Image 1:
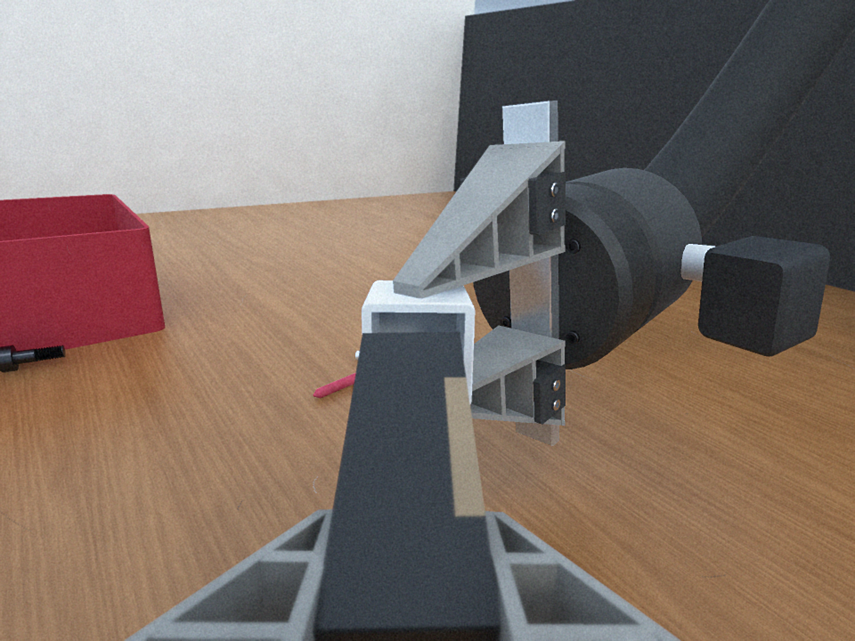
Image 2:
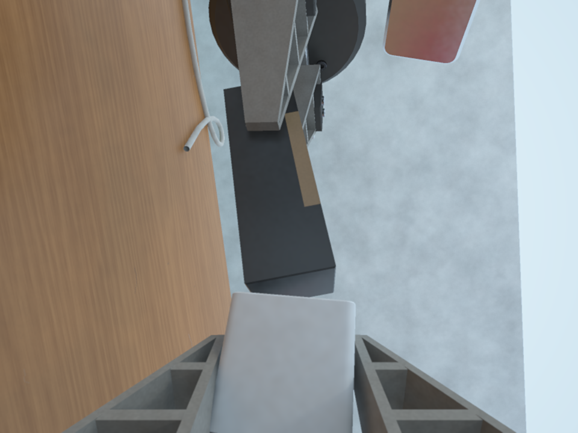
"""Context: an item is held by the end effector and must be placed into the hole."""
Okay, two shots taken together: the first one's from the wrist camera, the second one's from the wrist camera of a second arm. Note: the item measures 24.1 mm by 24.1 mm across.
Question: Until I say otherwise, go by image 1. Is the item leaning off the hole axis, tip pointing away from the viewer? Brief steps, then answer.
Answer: Tip at [412, 371]
50 mm back along its center line: [410, 536]
If it were straight, that would be at [408, 473]
The difference has a component of 70.0 px away from the viewer
At about 5.13 px/mm, that's 70.0 / 5.13 = 13.6 mm
Its rear end leans asin(13.6 / 50) = 16° that way, so its tip points toward the viewer
Answer: no
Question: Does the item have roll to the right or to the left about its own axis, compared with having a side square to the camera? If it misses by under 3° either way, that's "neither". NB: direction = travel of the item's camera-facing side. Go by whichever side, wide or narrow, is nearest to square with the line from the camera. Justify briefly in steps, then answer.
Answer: Across its tip, its midline runs from [365, 371] to [458, 370]
Square to the camera, that would run from [365, 370] to [458, 371]
So it's rolled about 1° to the left
Answer: neither
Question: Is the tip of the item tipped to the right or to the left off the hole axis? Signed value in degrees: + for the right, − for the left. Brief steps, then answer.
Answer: Tip at [412, 371]
50 mm back along its center line: [410, 536]
If it were straight, that would be at [408, 473]
The difference has a component of 2.0 px to the right
At about 5.83 px/mm, that's 2.0 / 5.83 = 0.3 mm
Its rear end leans asin(0.3 / 50) = 0° that way
Answer: 0
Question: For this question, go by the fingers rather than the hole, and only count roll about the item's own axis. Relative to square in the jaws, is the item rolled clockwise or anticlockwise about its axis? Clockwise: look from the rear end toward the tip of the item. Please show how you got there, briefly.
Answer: Across its tip, its midline runs from [365, 371] to [458, 370]
Square in the fingers, that would run from [365, 370] to [458, 371]
So it's rolled about 2° anticlockwise
Answer: anticlockwise
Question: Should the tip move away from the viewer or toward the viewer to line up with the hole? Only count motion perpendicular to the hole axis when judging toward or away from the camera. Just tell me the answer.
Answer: toward
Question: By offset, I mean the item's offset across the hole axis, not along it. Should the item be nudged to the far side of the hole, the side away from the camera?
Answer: No
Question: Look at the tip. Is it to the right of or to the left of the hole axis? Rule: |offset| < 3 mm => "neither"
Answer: neither
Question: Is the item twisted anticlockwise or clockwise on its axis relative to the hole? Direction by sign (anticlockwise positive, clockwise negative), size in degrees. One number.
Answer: 1
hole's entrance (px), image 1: [417, 357]
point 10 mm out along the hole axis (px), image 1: [418, 369]
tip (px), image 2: [294, 289]
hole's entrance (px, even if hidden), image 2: [297, 310]
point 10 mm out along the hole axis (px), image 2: [300, 275]
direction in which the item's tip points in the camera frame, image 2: [0.16, 0.87, -0.47]
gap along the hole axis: 6.2 mm
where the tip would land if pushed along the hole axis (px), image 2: [291, 310]
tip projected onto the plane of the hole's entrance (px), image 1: [412, 363]
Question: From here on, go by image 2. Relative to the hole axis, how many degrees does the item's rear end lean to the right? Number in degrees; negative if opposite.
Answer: -16
